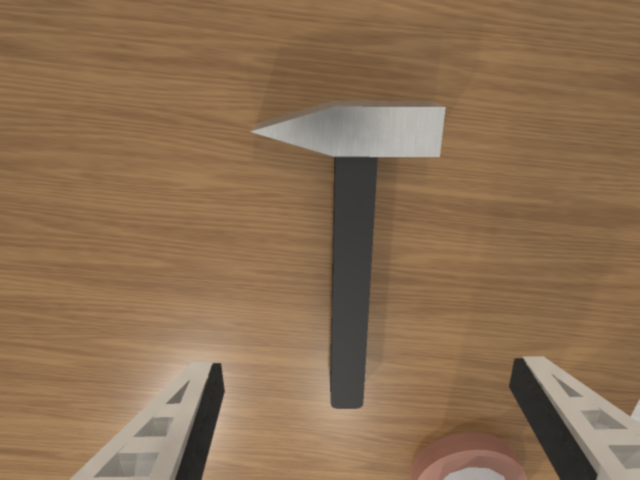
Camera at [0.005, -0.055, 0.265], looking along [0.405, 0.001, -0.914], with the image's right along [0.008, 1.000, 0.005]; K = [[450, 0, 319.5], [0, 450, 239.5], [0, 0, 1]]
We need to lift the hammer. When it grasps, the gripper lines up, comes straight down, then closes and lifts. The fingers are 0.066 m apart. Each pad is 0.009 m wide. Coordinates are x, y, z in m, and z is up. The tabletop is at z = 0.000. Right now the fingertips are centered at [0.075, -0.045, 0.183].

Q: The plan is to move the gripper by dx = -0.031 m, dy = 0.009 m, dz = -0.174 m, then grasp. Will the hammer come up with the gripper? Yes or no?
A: No

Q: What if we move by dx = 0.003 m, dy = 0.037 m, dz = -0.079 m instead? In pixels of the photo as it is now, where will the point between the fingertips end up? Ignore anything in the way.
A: [440, 242]

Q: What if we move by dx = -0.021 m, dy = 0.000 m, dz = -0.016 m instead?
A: [363, 260]

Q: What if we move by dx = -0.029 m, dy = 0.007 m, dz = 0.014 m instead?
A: [422, 296]

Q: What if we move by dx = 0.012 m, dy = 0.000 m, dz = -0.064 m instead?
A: [349, 282]

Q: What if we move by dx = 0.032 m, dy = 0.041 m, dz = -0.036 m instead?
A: [475, 376]

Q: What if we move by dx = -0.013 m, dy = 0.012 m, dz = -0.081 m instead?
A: [378, 203]

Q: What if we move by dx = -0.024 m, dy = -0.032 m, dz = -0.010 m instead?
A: [228, 261]
